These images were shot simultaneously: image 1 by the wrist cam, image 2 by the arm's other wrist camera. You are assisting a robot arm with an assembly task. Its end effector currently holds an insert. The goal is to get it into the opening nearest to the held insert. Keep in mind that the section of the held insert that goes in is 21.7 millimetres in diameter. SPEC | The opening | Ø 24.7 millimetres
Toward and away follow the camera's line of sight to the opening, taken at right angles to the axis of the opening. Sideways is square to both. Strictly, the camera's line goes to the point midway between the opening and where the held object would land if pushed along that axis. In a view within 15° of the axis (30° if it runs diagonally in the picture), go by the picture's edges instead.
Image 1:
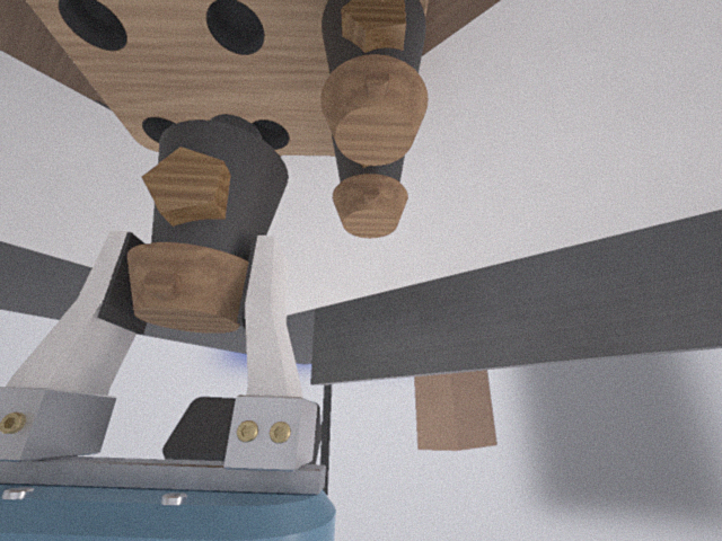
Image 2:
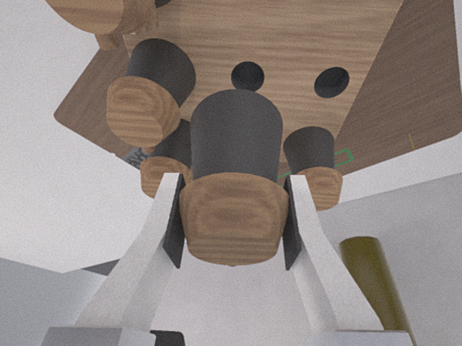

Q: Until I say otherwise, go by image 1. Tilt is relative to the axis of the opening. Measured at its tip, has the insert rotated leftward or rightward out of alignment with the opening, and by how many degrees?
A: Rightward, 2°
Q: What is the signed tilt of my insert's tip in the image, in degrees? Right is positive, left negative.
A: 2°
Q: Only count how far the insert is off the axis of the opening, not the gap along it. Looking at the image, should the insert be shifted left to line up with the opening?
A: Yes
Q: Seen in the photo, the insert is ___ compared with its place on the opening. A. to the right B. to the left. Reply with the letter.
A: A
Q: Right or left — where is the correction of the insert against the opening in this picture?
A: Left
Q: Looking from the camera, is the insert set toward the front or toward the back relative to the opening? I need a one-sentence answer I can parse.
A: It is set toward the back.
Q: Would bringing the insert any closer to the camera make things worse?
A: No
